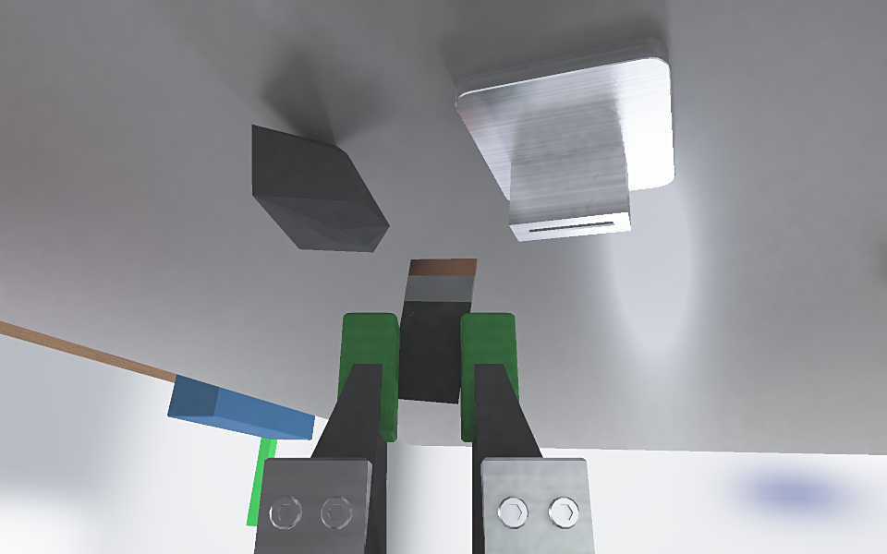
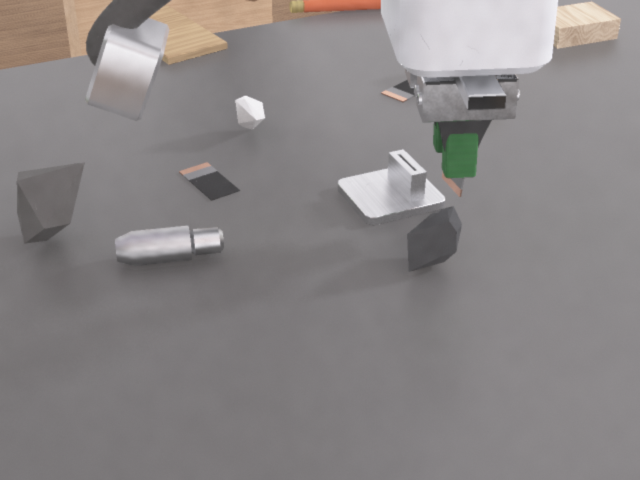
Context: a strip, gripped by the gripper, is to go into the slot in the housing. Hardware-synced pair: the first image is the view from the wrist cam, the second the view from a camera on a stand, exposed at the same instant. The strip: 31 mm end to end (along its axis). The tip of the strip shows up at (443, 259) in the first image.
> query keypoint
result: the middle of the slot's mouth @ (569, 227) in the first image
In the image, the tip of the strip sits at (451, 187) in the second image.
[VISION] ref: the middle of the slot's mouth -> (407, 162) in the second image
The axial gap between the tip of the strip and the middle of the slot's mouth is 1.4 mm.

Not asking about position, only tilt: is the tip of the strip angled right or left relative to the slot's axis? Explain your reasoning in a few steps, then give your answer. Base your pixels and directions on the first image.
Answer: Tip at (443, 259)
30 mm back along its center line: (423, 394)
If it were straight, that would be at (433, 394)
The difference has a component of 11.3 px left
At about 4.86 px/mm, that's 11.3 / 4.86 = 2.3 mm
Its rear end leans asin(2.3 / 30) = 4° that way, so its tip points right
=> right
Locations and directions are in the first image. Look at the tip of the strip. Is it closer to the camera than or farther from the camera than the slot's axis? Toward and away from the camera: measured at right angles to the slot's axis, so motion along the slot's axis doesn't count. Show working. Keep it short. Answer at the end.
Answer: The first image: tip at (443, 259), slot at (569, 227)
The second image: tip at (451, 187), slot at (407, 162)
Let g be the gap along the axis, d the offset away from the first image's camera, and s the offset to the right in the first image
s ≈ -26.0 mm
In the first image it looks 6.2 mm out along the axis: 0.89 g + 0.45 d + 0.05 s = 6.2
In the second image it looks 20.1 mm across the axis (right is positive): 0.97 d - 0.24 s = 20.1
Solving: g = 1.2 mm, d = 14.3 mm
=> farther
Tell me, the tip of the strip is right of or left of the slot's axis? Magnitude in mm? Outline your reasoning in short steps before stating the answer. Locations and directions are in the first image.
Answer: Tip at (443, 259), slot at (569, 227)
Gap along the axis ≈ 1.4 mm
Pushed straight in, it lands at (443, 253)
Its miss has a component of 124.5 px left
Scale that way ≈ 4.78 px/mm
Offset = 124.5 / 4.78 = 26.0 mm
=> 26.0 mm left
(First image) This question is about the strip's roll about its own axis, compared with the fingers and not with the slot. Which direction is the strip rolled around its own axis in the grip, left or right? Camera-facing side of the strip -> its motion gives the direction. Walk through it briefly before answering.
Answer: Across its tip, its midline runs from (411, 260) to (476, 259)
Square in the fingers, that would run from (408, 255) to (478, 264)
So it's rolled about 21° left
=> left
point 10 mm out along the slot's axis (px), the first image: (570, 274)
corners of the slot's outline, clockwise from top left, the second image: (397, 154), (400, 153), (417, 170), (414, 170)
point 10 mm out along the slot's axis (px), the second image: (408, 143)
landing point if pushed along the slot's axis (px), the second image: (451, 189)
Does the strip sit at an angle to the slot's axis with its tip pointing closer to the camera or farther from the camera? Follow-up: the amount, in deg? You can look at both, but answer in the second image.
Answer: 4 deg farther
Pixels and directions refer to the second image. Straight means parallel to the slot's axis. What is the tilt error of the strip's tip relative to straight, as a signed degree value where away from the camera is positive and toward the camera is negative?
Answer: +4°
